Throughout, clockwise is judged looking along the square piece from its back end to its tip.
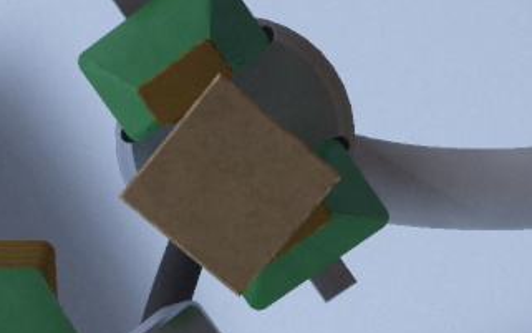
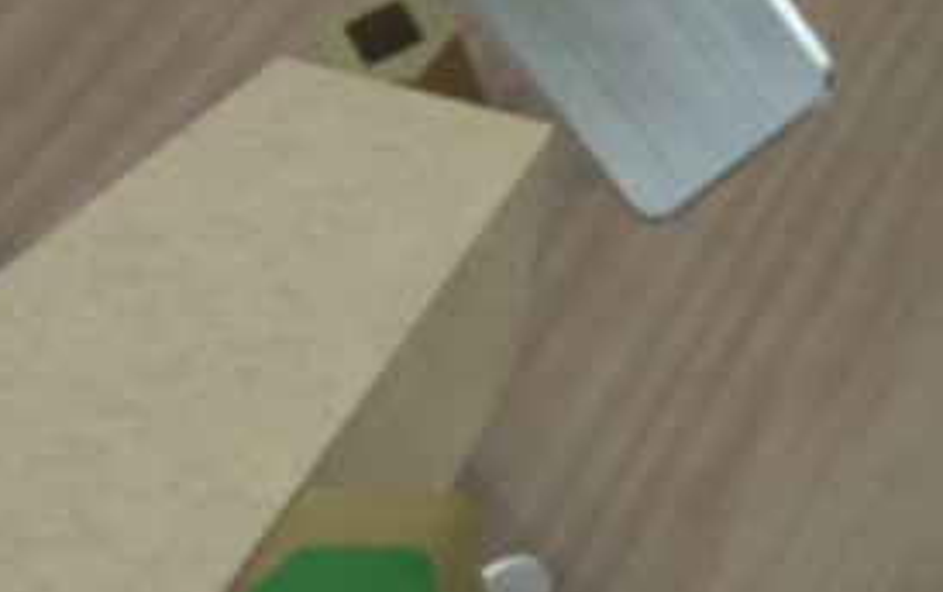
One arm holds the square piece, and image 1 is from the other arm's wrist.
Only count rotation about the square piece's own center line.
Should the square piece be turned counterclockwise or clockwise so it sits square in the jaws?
Counterclockwise
